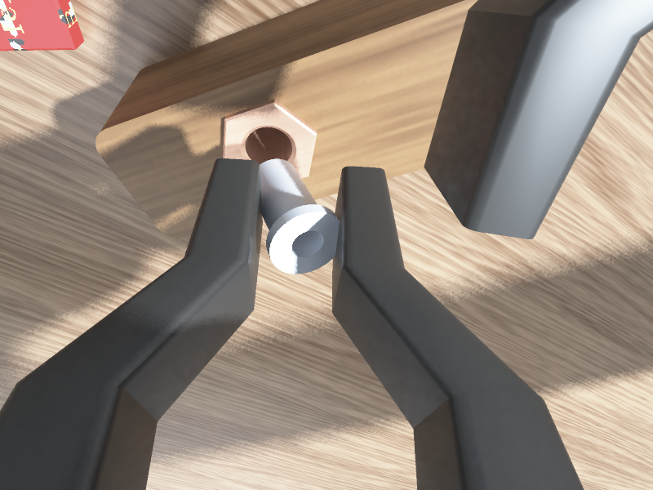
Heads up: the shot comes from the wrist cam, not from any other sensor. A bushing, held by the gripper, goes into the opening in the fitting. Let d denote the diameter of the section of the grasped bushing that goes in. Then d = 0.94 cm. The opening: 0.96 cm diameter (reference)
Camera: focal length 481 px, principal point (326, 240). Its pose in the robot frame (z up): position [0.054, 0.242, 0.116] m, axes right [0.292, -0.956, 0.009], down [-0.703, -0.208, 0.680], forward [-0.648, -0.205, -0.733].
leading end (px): (273, 180)
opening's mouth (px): (268, 150)
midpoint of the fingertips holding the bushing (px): (299, 198)
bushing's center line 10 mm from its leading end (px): (289, 211)
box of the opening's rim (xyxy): [244, 129, 292, 169]
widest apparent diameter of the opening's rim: 48 px
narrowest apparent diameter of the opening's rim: 40 px
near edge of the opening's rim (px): (271, 129)
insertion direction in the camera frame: [-0.01, -0.68, 0.73]
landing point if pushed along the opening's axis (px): (277, 150)

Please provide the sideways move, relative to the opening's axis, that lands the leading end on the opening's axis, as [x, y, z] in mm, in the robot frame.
[-0.5, 1.7, 0.0]

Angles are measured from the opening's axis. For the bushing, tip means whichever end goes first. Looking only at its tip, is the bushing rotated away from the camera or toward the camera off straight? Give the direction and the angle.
Away from the camera, 6°

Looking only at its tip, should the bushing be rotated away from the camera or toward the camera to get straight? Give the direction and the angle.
Toward the camera, 6°

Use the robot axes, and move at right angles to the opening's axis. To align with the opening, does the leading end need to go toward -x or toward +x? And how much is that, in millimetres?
0 mm

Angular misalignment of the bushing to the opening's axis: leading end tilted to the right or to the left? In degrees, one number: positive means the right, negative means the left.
-20

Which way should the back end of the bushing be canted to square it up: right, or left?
It should be canted left.

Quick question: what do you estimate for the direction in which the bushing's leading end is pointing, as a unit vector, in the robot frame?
[-0.13, 0.33, -0.93]
